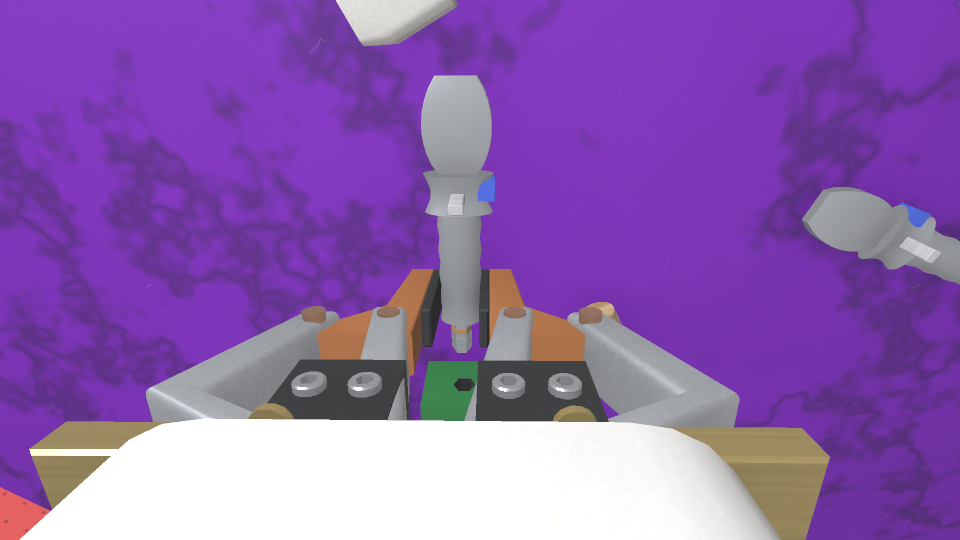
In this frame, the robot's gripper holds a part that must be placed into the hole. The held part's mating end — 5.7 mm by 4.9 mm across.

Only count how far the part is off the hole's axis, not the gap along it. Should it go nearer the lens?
No
